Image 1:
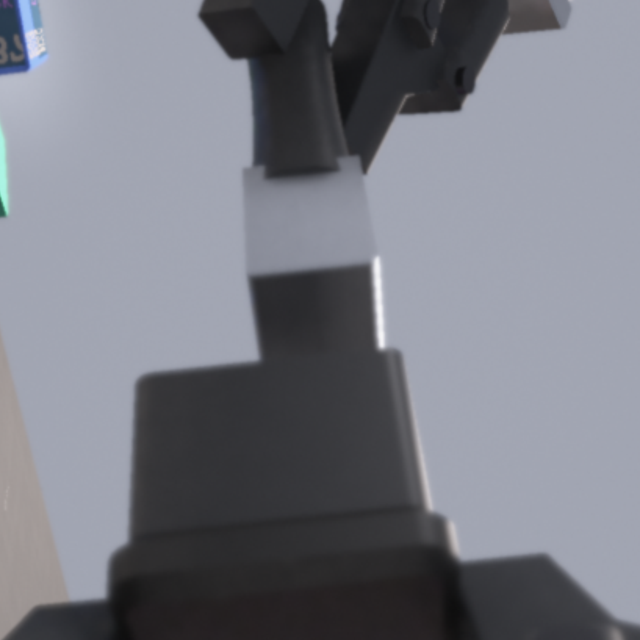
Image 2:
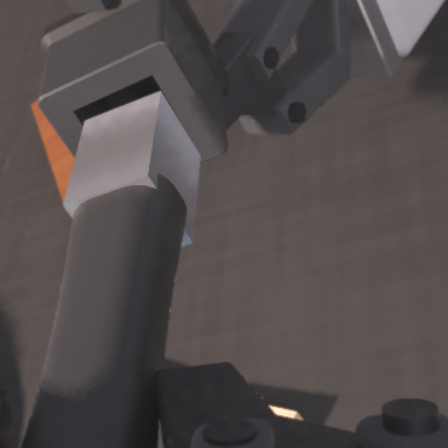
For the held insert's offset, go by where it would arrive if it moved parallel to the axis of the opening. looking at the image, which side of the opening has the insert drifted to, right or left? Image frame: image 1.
right

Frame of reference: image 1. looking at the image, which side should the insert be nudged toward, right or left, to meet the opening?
left

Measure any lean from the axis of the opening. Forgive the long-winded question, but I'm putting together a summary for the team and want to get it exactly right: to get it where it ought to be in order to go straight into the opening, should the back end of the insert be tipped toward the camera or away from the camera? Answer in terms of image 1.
Toward

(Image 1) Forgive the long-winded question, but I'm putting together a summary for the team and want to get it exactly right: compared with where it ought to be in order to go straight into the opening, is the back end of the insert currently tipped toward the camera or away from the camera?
Away

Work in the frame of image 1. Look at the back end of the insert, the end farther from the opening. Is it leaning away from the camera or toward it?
Away

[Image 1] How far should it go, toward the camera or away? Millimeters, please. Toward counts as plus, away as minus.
-4.9 mm

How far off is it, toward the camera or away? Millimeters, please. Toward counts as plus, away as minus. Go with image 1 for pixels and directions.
+4.9 mm

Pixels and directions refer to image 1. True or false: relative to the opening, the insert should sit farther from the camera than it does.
True
